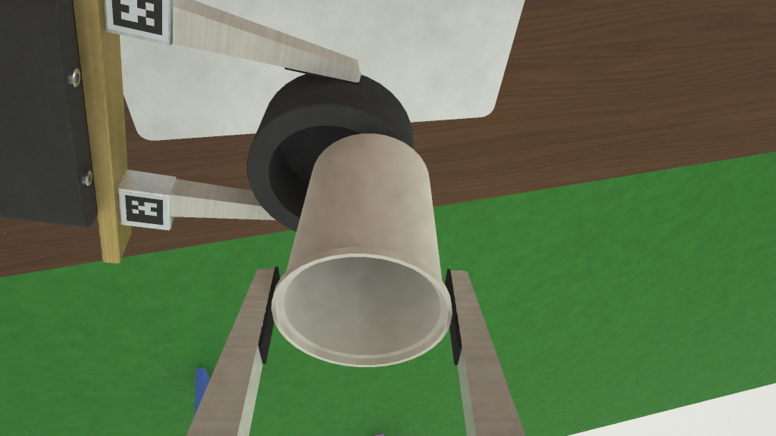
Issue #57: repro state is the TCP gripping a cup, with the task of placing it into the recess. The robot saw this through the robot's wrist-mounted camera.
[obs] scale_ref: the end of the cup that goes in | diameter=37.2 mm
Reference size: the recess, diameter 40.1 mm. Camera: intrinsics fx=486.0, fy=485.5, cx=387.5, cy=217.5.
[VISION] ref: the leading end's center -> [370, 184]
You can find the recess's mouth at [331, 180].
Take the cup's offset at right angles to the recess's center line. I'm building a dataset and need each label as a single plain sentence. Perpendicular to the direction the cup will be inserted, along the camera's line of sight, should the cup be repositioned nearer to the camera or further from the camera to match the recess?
It should be repositioned further from the camera.
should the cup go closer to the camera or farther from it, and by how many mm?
farther from the camera, 2 mm
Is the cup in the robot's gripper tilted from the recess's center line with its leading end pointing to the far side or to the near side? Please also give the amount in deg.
0 deg
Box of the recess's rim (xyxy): [268, 126, 393, 226]
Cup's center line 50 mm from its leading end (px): [362, 311]
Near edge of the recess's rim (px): [336, 126]
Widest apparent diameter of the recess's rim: 126 px
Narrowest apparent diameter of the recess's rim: 100 px
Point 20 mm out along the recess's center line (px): [324, 221]
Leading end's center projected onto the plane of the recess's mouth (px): [370, 179]
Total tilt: 0 deg
